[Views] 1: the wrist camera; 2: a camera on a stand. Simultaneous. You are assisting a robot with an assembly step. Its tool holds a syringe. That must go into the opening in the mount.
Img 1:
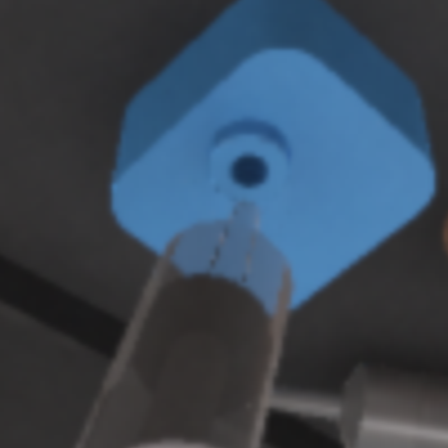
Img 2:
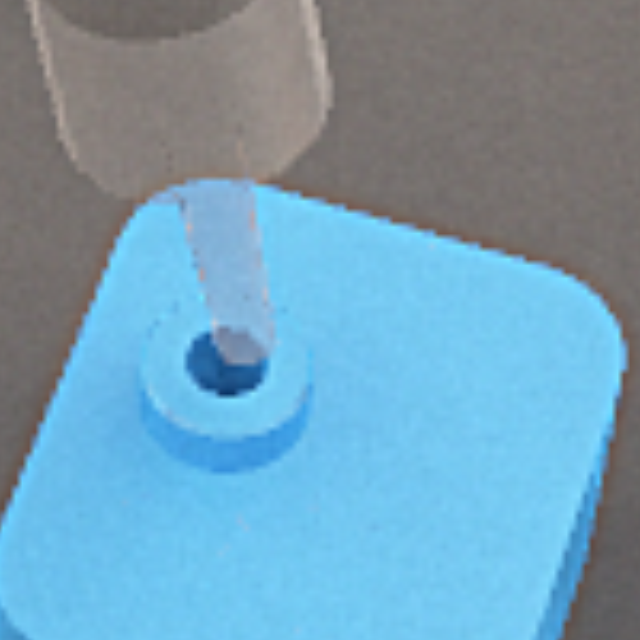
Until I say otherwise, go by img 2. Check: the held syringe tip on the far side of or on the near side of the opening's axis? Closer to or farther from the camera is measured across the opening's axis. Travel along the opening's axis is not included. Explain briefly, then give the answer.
Img 2: tip at (247, 342), opening at (227, 361)
Img 1: tip at (246, 213), opening at (249, 171)
Let g be the gap along the axis, d the offset away from img 2's camera, and s the offset to the right in img 2
s ≈ 1.3 mm
In img 2 it looks 1.4 mm out along the axis: 0.56 g + 0.83 d = 1.4
In img 1 it looks 6.2 mm out along the axis: 0.54 g - 0.74 d + 0.41 s = 6.2
Solving: g = 6.7 mm, d = -2.8 mm
Answer: Near side
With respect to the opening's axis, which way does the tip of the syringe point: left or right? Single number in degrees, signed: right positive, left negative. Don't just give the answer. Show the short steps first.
Tip at (247, 342)
20 mm back along its center line: (203, 142)
If it were straight, that would be at (261, 171)
The difference has a component of 61.2 px left
At about 15.35 px/mm, that's 61.2 / 15.35 = 4.0 mm
Its back end leans asin(4.0 / 20) = 12° that way, so its tip points right
Answer: +12
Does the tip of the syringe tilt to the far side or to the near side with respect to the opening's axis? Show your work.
Tip at (247, 342)
20 mm back along its center line: (203, 142)
If it were straight, that would be at (261, 171)
The difference has a component of 29.7 px to the far side
At about 12.37 px/mm, that's 29.7 / 12.37 = 2.4 mm
Its back end leans asin(2.4 / 20) = 7° that way, so its tip points to the near side
Answer: Near side
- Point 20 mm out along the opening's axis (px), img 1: (247, 250)
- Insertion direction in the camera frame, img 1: [0.08, -0.76, 0.65]
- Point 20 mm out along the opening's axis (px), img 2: (240, 195)
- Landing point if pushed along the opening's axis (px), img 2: (242, 396)
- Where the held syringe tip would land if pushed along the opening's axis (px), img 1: (247, 188)
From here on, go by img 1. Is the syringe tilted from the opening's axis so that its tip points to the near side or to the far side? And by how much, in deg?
12 degrees to the far side
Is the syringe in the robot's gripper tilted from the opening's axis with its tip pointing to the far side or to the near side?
Far side
